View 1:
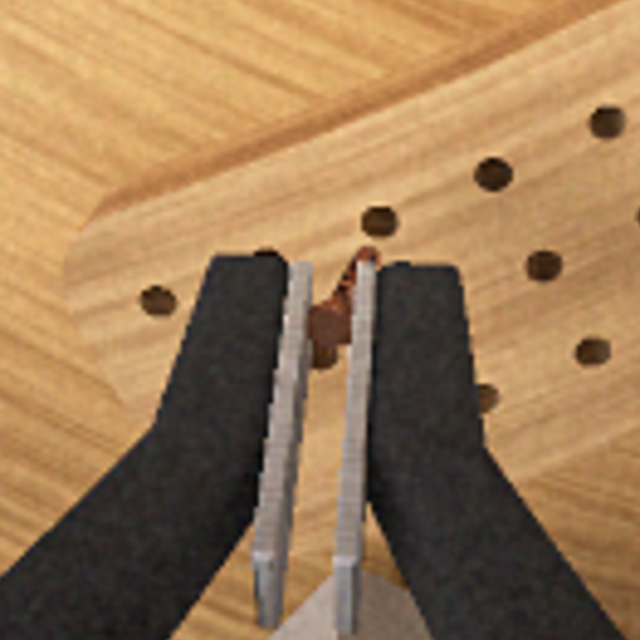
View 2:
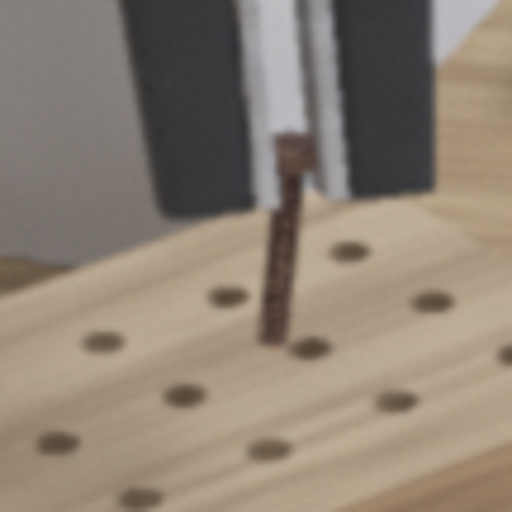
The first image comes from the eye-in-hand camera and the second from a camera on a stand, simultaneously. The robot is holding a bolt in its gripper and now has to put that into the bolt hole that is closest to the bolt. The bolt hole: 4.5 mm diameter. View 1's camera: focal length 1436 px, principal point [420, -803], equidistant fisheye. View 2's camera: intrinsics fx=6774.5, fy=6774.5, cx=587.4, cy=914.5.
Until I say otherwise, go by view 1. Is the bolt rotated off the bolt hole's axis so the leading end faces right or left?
Right
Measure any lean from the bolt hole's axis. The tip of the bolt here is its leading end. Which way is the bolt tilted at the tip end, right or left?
Right
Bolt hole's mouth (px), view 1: [379, 222]
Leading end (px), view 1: [368, 257]
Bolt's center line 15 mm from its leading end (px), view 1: [340, 309]
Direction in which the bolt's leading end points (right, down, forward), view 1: [0.15, 0.33, 0.93]
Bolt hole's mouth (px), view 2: [268, 450]
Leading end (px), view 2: [272, 341]
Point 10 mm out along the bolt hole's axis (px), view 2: [263, 354]
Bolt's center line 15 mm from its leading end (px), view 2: [288, 192]
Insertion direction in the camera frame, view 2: [0.02, 0.84, 0.54]
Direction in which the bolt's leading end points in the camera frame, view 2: [-0.12, 0.84, 0.52]
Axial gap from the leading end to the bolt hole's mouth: 11 mm
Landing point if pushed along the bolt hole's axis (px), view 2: [278, 449]
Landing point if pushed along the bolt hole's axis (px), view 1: [372, 222]
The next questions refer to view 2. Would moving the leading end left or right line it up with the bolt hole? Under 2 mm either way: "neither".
neither
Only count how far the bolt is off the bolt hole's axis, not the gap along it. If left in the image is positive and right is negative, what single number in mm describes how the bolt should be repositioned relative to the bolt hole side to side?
+1 mm
